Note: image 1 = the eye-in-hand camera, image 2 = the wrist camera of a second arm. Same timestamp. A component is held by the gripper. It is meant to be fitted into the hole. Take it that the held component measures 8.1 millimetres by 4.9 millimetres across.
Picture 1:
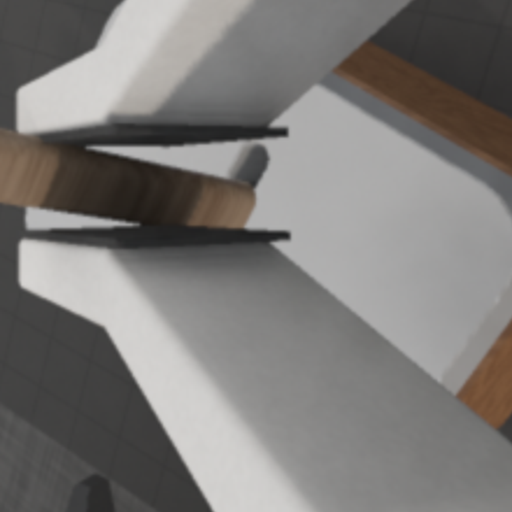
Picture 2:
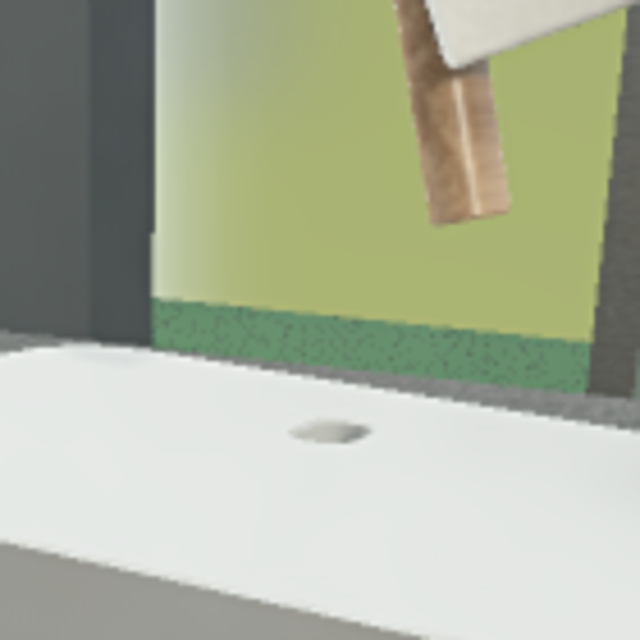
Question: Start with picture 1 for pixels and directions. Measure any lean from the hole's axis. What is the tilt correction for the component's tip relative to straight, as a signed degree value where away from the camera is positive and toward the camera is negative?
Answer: +12.5°
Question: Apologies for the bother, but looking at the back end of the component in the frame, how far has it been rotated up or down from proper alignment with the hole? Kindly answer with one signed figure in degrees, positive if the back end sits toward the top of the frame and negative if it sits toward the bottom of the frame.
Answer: +9.2°
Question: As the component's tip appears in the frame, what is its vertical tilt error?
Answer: Tip tilted down
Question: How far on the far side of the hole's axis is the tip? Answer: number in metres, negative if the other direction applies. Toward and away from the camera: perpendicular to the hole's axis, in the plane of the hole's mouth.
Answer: -0.0088
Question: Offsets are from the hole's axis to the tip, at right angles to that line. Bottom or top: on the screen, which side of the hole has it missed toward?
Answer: bottom
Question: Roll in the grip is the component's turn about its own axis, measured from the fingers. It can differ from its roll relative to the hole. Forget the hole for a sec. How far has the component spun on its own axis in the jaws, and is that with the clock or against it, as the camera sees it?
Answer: 30.1 degrees with the clock
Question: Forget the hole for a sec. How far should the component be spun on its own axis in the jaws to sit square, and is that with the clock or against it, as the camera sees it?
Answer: 30.1 degrees against the clock
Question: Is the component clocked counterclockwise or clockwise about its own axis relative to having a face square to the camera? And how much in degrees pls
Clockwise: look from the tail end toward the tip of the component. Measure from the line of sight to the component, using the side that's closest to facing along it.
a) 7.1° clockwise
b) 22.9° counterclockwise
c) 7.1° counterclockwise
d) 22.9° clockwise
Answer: d
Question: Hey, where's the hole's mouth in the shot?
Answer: (248, 168)
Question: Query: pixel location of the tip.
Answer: (238, 211)
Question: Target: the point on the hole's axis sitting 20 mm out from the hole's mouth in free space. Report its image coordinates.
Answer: (173, 166)
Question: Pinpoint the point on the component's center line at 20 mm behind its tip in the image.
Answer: (122, 189)
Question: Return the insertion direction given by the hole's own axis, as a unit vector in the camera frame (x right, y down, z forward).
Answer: [0.66, 0.00, 0.75]
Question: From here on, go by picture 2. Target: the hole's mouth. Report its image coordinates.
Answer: (334, 430)
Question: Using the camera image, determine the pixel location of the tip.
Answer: (471, 220)
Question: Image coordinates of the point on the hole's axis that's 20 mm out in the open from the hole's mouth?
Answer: (347, 176)
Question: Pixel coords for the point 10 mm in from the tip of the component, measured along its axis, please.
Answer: (449, 81)
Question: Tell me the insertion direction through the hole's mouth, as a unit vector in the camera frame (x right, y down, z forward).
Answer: [-0.06, 0.93, 0.37]
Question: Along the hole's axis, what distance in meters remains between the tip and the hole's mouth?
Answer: 0.0179 m
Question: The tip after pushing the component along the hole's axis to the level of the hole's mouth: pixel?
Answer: (453, 452)
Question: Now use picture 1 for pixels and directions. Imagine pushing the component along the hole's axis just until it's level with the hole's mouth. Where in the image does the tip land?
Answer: (301, 207)
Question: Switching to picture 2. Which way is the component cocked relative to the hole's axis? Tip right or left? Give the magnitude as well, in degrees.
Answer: 13.7° right
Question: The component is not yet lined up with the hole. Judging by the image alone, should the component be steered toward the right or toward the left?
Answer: Toward the left
